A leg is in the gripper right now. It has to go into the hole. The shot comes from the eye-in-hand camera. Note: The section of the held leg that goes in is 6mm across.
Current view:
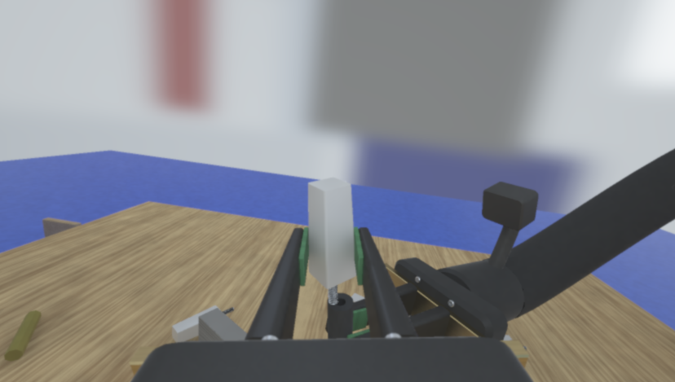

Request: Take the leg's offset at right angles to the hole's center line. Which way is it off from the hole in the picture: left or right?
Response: Left
